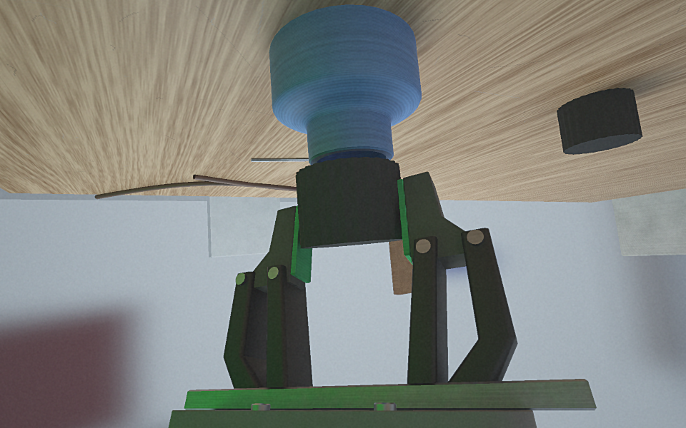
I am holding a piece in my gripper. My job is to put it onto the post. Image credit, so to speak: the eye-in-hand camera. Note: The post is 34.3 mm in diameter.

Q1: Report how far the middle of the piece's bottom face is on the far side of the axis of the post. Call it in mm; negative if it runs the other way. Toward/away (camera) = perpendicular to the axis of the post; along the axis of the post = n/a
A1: -5.6

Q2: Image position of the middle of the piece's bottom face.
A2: (347, 172)

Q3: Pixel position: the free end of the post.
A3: (351, 161)

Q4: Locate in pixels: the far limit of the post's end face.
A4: (351, 170)

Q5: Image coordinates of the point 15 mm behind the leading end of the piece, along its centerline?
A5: (350, 210)

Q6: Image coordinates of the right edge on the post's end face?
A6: (392, 157)

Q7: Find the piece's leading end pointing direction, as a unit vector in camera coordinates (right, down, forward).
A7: [-0.09, -0.99, 0.13]

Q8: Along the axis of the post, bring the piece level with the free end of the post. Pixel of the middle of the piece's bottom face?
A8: (346, 158)

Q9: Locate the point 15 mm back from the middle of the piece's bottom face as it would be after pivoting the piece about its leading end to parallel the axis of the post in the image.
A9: (350, 210)

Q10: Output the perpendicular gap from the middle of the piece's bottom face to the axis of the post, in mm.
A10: 5.9
